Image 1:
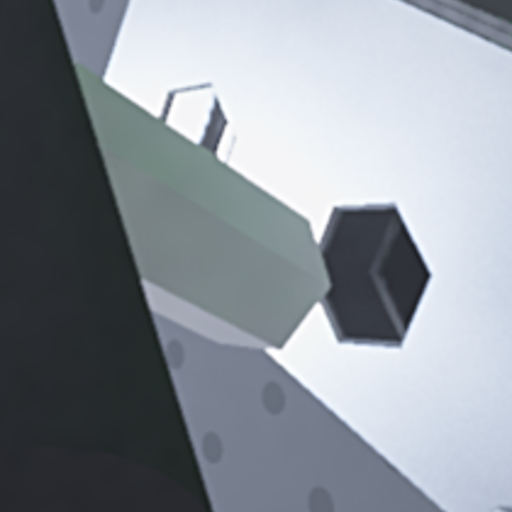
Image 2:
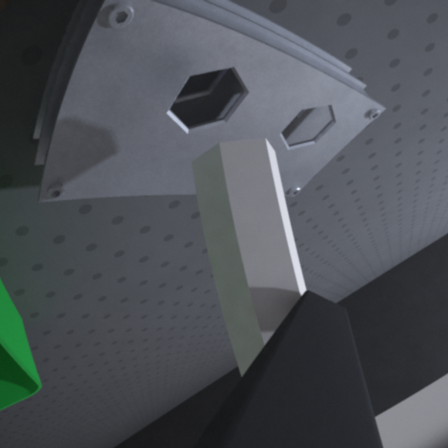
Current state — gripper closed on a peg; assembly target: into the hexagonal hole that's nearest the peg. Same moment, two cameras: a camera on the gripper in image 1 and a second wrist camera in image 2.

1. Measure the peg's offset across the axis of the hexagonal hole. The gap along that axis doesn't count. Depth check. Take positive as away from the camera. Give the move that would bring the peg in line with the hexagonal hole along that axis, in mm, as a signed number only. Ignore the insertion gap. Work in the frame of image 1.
+1.4
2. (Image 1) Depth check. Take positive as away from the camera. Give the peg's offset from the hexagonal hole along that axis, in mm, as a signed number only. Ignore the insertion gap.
-1.4
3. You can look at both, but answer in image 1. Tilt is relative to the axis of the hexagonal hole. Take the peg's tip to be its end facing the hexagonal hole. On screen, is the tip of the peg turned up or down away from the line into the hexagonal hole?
down
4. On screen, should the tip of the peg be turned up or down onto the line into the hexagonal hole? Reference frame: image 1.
up
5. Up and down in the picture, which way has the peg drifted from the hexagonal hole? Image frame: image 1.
Down
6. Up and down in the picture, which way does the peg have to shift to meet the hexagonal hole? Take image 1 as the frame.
Up
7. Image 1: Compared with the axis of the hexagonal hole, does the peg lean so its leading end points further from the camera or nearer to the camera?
further
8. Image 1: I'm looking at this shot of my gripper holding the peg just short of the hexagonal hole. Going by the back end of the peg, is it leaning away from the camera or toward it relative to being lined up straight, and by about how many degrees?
Toward the camera, 11°
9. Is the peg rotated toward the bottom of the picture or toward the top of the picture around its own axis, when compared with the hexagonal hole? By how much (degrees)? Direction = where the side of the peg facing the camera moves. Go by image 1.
1 degree down
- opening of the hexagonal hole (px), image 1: [366, 274]
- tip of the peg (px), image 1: [264, 281]
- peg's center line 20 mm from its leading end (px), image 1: [192, 239]
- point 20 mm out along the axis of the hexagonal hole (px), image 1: [287, 275]
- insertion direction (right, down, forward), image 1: [0.80, 0.09, 0.59]
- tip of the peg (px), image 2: [234, 155]
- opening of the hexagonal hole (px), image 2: [209, 101]
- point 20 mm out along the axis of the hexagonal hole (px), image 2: [229, 140]
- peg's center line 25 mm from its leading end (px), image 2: [250, 238]
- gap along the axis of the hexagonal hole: 26.9 mm
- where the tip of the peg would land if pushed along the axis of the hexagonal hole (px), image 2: [205, 100]
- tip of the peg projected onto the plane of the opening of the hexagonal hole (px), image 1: [372, 279]
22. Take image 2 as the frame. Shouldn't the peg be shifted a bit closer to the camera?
No
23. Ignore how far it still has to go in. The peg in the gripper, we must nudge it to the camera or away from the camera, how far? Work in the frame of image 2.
Away from the camera, 1.3 mm.
